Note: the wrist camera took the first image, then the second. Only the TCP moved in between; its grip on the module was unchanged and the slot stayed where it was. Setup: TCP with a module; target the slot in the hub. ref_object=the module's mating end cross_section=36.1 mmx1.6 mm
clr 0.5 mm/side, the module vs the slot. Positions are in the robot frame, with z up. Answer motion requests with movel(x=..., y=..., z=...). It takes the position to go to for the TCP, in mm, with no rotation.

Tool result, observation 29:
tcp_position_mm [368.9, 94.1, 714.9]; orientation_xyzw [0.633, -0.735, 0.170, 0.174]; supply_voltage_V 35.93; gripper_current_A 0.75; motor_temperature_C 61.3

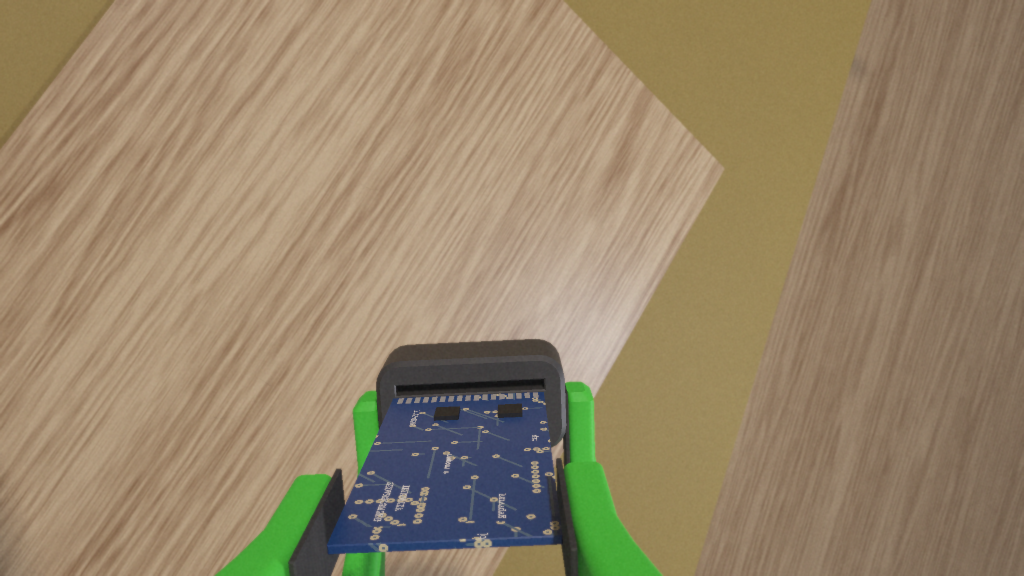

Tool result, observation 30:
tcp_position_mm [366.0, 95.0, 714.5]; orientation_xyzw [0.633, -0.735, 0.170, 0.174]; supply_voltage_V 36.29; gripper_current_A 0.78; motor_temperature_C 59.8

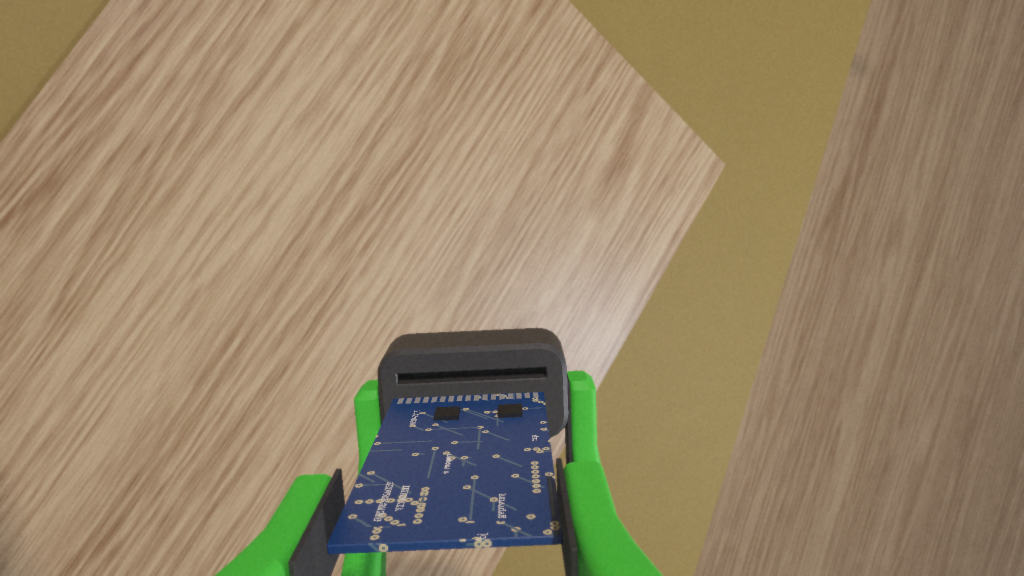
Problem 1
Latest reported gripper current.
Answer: 0.78 A

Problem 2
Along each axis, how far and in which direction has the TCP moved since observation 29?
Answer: [-2.9, 0.9, -0.4]

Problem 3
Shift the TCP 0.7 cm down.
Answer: movel(x=366.0, y=95.0, z=707.5)
